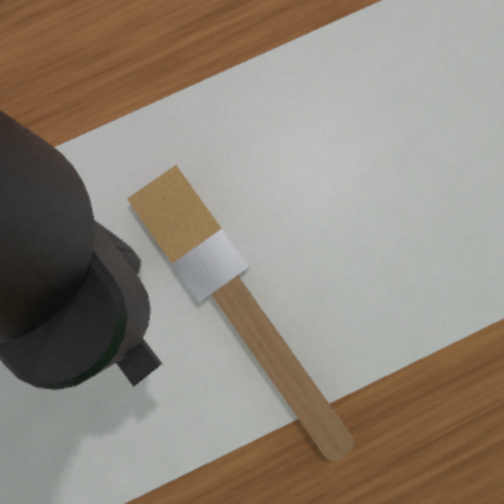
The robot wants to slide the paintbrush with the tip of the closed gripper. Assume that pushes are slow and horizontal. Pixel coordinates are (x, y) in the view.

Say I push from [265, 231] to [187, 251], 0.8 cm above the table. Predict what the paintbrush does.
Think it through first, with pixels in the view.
In the view, it goes mostly left.
The center of mass is at [232, 295].
The push's line passes above the center of mass.
Pushing left, above the center of mass, turns it counterclockwise.
Answer: It slides, and turns counterclockwise by about 15° (seen from above).
